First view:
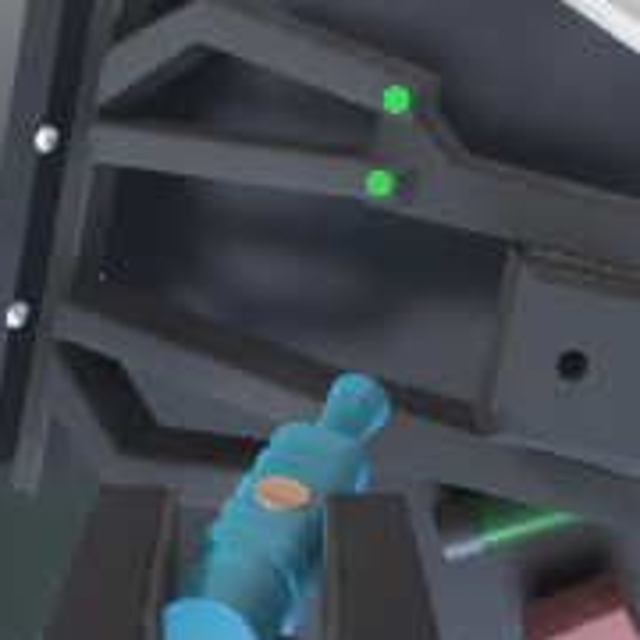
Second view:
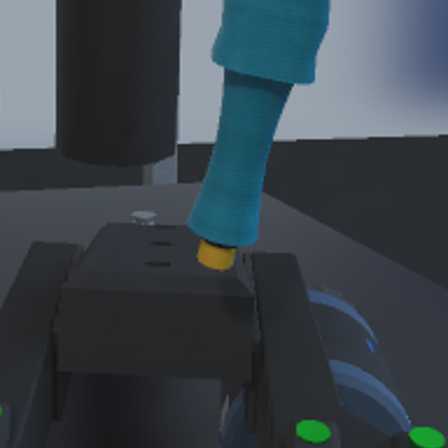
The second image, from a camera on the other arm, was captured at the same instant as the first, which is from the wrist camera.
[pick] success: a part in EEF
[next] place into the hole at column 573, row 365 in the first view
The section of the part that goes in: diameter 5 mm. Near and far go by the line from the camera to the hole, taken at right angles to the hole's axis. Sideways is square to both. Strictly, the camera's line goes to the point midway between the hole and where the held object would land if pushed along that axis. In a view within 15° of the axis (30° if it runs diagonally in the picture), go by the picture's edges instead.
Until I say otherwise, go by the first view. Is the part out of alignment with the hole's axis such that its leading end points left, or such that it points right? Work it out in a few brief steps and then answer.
Leading end at [366, 390]
50 mm back along its center line: [271, 544]
If it were straight, that would be at [385, 508]
The difference has a component of 122.3 px left
At about 7.7 px/mm, that's 122.3 / 7.7 = 15.9 mm
Its tail end leans asin(15.9 / 50) = 19° that way, so its leading end points right
So: right
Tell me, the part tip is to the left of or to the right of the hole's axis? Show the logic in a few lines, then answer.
Leading end at [366, 390], hole at [573, 365]
Gap along the axis ≈ 6.8 mm
Pushed straight in, it lands at [364, 377]
Its miss has a component of 197.7 px left
Scale that way ≈ 6.05 px/mm
Offset = 197.7 / 6.05 = 32.7 mm
So: left
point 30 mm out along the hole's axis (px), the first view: [614, 424]
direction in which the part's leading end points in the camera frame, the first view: [0.34, -0.24, 0.91]
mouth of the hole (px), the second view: [157, 263]
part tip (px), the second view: [214, 261]
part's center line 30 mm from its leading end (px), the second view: [263, 56]
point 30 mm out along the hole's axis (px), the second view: [163, 92]
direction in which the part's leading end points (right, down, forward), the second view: [-0.20, 0.95, 0.23]
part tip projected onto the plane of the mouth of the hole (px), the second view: [212, 311]
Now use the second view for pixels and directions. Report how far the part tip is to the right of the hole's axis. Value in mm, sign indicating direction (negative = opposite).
8.8
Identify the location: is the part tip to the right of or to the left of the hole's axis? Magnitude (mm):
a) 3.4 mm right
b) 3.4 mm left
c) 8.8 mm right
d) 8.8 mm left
c
